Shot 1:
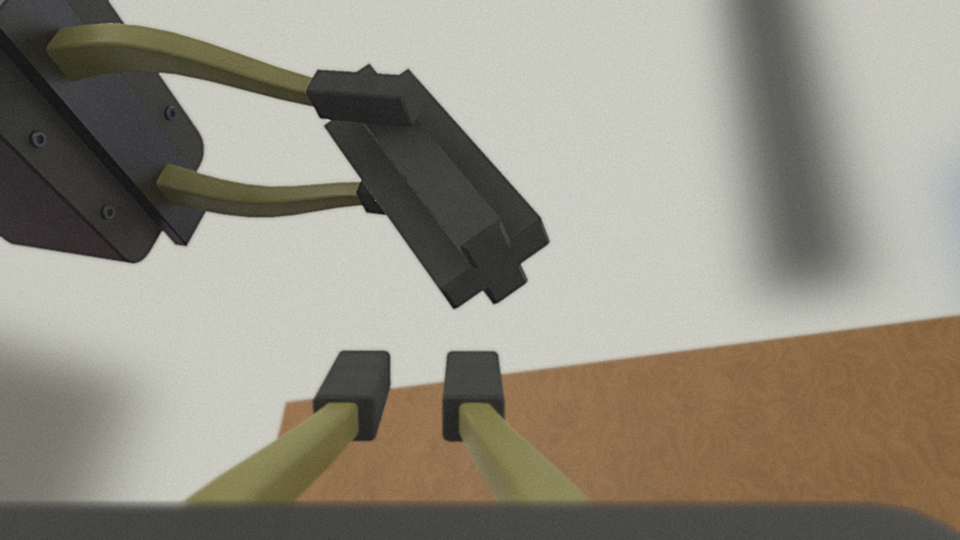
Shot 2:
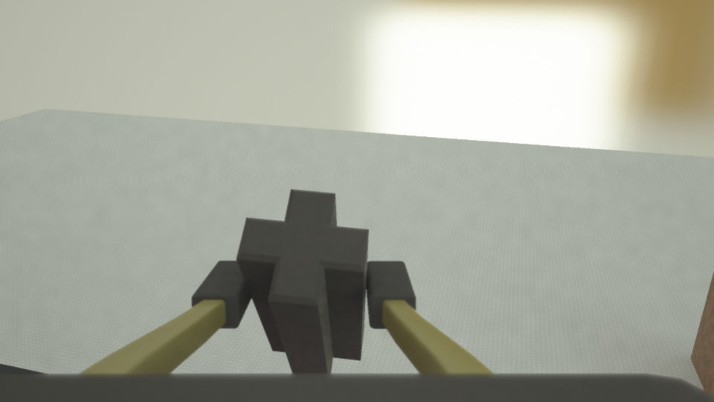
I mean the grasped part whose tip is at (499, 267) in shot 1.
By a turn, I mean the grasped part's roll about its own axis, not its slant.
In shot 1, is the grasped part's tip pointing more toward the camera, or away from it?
toward
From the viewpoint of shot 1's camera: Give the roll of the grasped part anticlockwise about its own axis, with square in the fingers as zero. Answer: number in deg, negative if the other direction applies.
6
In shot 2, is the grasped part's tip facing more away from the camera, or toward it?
away
